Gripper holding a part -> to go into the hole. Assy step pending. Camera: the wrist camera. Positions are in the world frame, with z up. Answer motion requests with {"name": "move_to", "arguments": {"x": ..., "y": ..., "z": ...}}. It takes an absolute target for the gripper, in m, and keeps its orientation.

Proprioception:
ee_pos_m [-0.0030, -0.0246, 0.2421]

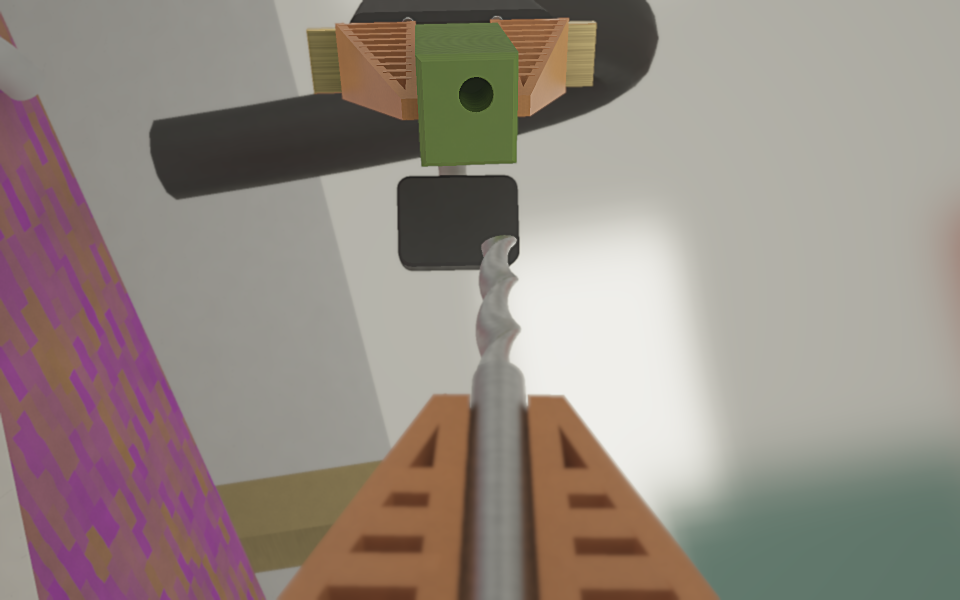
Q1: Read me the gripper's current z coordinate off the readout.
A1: 0.2421 m
